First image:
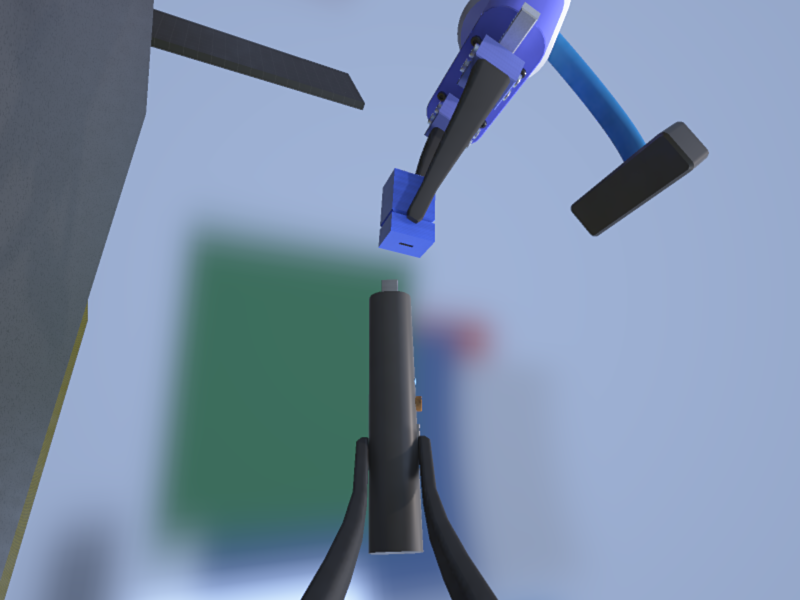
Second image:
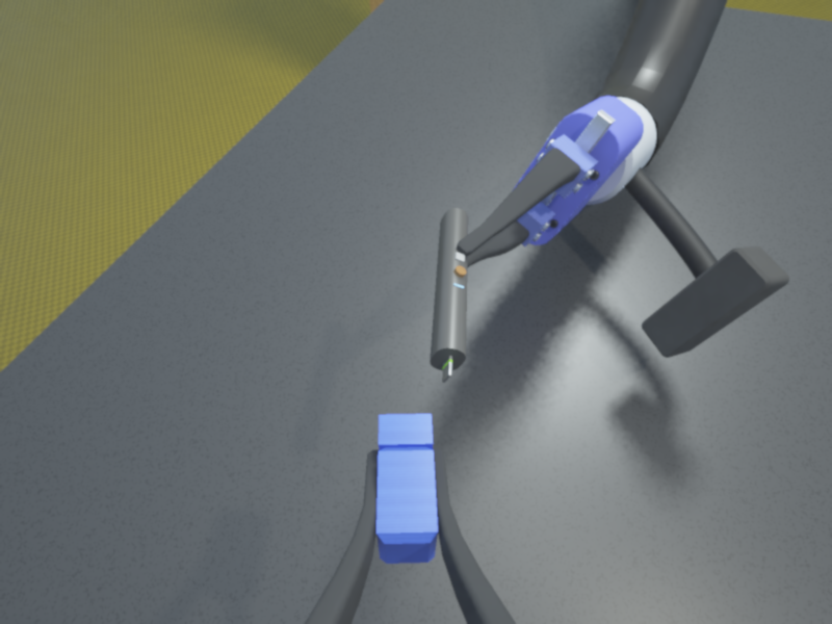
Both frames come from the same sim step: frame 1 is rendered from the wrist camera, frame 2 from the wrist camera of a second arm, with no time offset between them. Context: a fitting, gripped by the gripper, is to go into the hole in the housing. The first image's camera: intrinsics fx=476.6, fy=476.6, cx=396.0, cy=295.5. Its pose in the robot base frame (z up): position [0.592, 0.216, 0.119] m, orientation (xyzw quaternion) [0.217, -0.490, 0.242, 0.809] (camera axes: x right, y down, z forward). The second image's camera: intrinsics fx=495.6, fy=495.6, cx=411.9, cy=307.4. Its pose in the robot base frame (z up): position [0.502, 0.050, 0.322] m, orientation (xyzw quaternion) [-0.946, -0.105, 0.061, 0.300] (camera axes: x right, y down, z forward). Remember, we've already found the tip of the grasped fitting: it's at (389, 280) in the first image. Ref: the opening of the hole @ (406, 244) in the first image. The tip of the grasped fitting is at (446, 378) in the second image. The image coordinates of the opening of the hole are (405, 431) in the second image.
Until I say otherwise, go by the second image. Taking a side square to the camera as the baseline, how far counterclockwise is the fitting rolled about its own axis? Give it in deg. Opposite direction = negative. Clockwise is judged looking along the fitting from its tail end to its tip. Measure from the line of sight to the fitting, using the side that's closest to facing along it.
24
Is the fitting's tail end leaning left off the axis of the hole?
no
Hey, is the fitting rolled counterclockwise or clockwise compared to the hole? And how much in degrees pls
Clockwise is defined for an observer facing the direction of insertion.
22° counterclockwise
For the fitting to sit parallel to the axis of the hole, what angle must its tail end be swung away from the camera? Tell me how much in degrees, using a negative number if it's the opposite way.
1
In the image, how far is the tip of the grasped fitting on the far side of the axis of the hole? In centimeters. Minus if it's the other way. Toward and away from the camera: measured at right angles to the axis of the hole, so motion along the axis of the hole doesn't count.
1.14
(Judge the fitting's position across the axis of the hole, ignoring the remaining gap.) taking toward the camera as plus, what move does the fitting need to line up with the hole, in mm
+11.4 mm
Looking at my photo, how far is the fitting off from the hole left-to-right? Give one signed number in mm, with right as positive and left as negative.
+12.7 mm
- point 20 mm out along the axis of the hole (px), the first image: (404, 292)
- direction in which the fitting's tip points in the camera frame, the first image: [-0.03, -0.86, 0.51]
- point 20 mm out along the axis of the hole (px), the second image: (404, 369)
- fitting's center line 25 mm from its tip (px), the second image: (449, 317)
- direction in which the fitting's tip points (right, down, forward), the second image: [-0.09, 0.75, -0.65]
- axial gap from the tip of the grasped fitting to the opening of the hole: 2.38 cm
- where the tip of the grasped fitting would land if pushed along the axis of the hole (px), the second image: (452, 449)
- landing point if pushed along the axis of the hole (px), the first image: (393, 219)
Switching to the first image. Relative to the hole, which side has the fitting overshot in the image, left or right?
Left
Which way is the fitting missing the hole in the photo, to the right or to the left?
It's missing it to the left.
